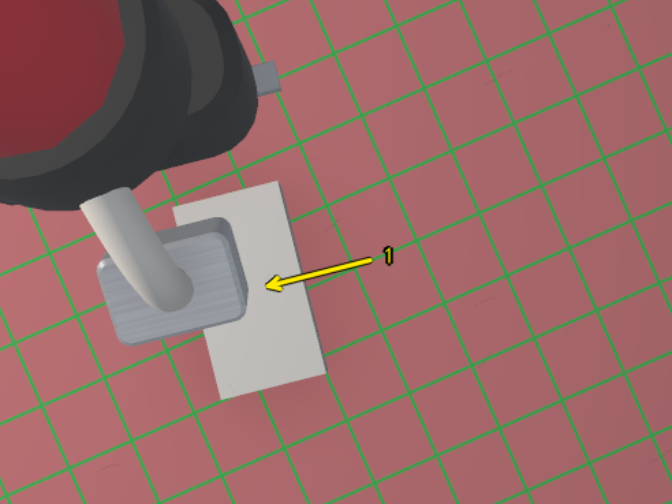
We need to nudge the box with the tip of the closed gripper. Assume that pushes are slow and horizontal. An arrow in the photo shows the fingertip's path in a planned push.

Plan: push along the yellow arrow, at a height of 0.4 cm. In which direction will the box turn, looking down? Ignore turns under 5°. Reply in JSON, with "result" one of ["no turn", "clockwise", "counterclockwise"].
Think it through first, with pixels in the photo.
The push goes from (370, 260) to (268, 286).
In the photo, it goes mostly left.
The center of mass is at (252, 290).
The push's line passes through the center of mass.
Pushing left, through the center of mass, slides it with almost no turn.
Answer: {"result": "no turn"}
